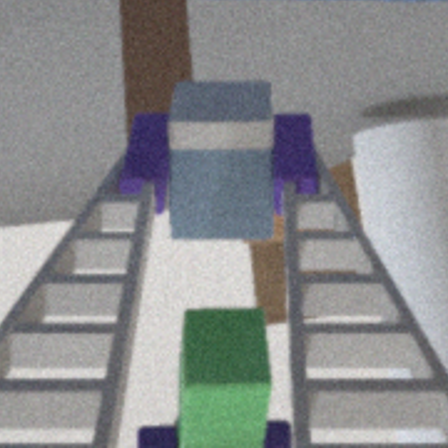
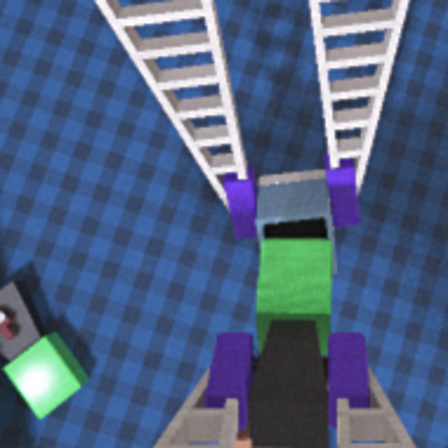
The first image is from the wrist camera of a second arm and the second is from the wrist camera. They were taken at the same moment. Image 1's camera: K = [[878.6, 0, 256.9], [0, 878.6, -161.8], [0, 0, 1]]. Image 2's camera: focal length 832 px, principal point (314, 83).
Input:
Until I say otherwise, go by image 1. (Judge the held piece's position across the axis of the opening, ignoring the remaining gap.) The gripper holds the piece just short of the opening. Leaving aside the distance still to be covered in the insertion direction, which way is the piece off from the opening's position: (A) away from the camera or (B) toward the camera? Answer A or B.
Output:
B

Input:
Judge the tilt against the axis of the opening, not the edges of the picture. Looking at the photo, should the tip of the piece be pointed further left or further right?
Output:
It should be pointed further left.

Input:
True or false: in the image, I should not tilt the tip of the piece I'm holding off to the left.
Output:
False

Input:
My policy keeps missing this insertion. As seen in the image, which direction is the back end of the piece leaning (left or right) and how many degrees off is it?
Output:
Left, 5 degrees

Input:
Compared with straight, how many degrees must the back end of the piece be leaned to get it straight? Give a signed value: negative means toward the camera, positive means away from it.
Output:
-19°

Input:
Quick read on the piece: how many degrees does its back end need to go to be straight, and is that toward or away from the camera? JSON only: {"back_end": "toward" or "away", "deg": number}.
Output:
{"back_end": "toward", "deg": 19}
